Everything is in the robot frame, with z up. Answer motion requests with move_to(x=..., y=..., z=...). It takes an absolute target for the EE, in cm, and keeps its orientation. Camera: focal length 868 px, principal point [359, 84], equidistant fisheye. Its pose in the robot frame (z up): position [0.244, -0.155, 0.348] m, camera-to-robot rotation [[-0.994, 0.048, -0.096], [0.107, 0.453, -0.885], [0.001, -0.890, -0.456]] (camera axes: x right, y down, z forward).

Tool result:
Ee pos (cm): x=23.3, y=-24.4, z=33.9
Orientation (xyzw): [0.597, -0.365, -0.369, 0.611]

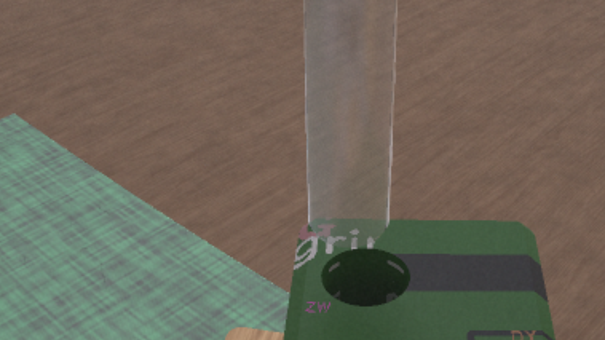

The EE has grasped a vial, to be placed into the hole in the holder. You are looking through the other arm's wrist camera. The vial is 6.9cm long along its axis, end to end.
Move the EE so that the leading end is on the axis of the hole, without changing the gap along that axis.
move_to(x=23.1, y=-24.5, z=33.9)
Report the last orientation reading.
[0.597, -0.365, -0.369, 0.611]
